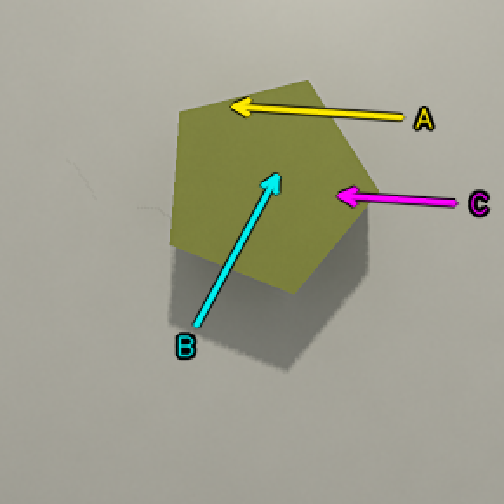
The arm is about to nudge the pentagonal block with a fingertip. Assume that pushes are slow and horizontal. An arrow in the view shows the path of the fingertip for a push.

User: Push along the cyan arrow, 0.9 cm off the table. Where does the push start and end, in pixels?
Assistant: From (196, 325) to (276, 176)

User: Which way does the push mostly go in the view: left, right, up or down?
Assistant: up

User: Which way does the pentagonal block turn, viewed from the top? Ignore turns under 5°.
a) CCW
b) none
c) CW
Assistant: b
